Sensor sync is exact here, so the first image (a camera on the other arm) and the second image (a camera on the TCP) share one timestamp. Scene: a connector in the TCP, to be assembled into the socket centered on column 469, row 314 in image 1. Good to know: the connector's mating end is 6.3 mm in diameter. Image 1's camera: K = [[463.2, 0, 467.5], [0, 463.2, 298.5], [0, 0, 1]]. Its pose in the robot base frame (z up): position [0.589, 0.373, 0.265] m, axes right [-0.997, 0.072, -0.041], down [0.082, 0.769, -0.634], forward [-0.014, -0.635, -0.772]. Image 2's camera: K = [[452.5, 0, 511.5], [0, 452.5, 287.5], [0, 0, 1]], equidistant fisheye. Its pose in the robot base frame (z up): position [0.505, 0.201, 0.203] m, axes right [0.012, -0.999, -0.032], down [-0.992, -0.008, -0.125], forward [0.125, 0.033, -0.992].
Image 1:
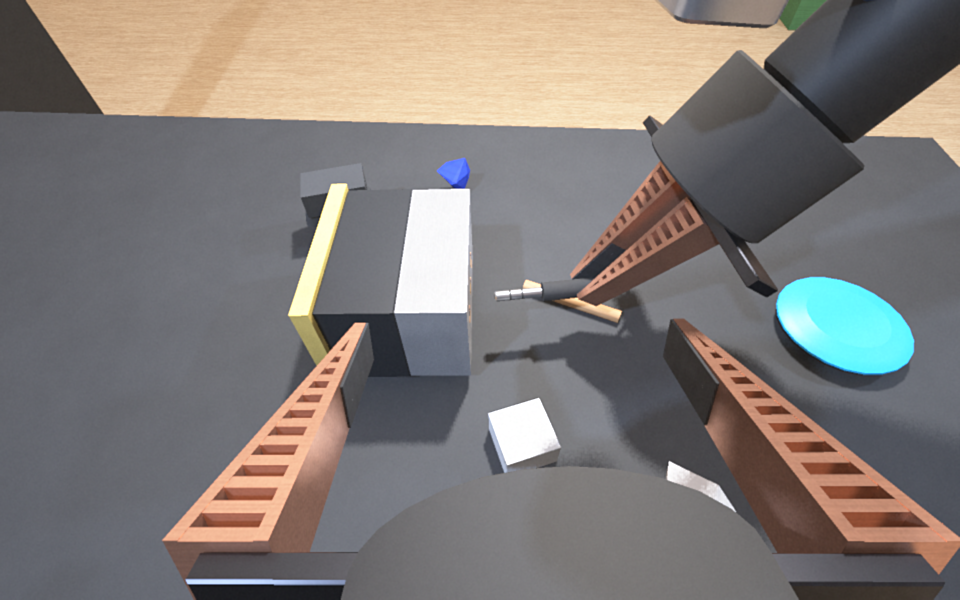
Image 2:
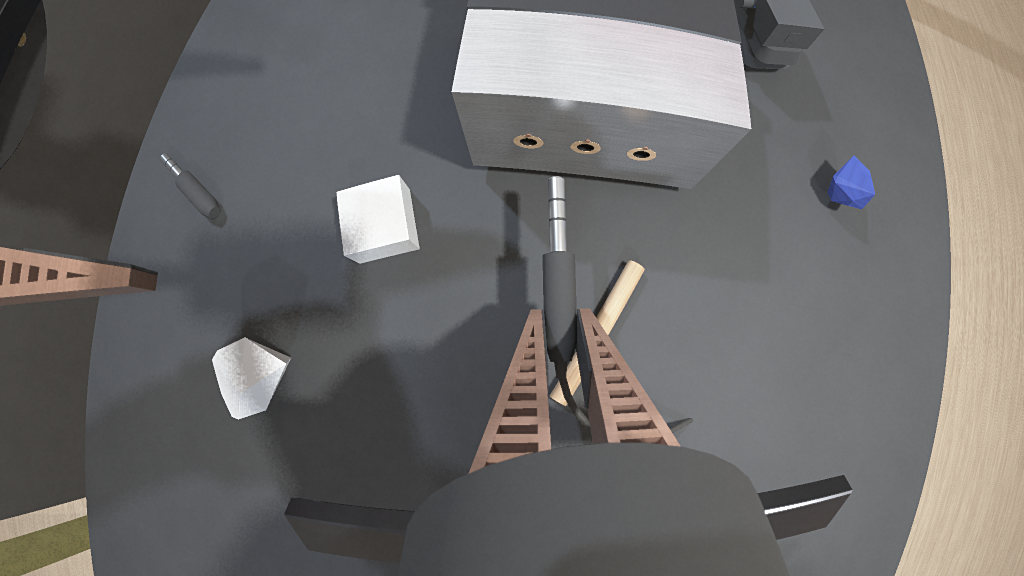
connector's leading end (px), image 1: (494, 296)
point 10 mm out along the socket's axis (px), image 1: (486, 314)
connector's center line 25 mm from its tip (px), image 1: (534, 292)
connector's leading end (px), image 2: (555, 178)
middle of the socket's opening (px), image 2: (528, 141)
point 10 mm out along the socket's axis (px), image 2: (526, 164)
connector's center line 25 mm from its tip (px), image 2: (558, 241)
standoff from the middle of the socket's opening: 15.4 mm
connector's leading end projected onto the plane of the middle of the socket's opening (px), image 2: (558, 141)
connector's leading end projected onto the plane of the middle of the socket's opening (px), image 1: (470, 296)
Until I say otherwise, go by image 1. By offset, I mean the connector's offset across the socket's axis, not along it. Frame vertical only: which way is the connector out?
Toward the top
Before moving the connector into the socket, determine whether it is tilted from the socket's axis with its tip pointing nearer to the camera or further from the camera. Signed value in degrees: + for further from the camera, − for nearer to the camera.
-4
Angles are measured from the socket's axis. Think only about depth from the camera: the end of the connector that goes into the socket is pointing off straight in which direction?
Toward the camera
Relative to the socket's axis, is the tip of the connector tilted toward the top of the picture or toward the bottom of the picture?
down
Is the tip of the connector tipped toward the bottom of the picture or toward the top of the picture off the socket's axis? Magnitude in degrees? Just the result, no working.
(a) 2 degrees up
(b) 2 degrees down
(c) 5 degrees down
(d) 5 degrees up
c
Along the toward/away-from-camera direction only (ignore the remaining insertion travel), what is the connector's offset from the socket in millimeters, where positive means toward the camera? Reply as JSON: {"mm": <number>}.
{"mm": -5.4}
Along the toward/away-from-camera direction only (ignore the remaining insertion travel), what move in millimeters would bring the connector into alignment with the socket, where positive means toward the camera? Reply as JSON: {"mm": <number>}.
{"mm": 5.4}
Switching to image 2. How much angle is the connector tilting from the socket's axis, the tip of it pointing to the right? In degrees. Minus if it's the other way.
-6
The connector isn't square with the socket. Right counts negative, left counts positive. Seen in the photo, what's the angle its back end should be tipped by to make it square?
6°
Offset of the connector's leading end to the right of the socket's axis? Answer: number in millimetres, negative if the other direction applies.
11.9
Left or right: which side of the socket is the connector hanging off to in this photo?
right
